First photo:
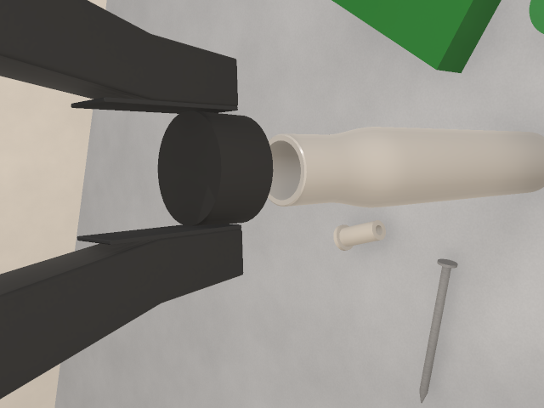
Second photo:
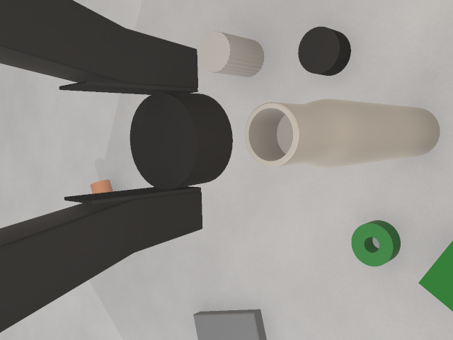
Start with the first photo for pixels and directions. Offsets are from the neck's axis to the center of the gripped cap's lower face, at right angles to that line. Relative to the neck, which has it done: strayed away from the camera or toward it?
toward
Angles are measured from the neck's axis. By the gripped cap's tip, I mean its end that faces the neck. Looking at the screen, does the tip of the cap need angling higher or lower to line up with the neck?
Higher
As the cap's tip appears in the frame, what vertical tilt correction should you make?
Tip tilted up
